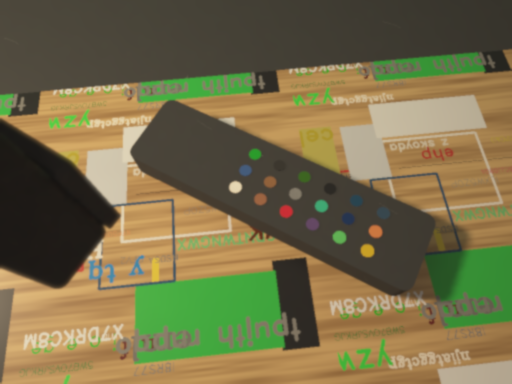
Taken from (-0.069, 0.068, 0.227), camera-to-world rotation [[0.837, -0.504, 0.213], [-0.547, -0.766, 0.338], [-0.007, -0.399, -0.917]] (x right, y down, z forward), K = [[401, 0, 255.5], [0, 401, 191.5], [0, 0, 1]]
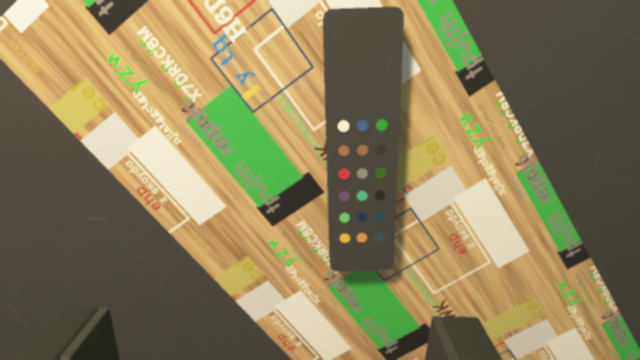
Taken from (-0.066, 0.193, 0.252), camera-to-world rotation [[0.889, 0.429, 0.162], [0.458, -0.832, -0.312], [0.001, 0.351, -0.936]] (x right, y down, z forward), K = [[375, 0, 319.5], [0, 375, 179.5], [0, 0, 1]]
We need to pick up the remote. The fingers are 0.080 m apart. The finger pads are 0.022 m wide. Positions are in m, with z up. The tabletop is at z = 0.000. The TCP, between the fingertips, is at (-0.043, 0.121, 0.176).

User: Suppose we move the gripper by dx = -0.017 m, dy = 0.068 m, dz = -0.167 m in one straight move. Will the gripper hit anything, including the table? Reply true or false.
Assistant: true

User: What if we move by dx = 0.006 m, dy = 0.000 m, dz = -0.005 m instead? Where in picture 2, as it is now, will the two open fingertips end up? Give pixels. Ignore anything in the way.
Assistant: (149, 336) and (441, 343)

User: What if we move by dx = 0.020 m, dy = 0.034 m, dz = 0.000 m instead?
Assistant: (242, 271) and (574, 280)

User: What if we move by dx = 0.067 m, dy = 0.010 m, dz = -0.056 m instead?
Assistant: (347, 280) and (537, 285)

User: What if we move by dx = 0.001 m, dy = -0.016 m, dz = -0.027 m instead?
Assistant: (146, 314) and (381, 320)
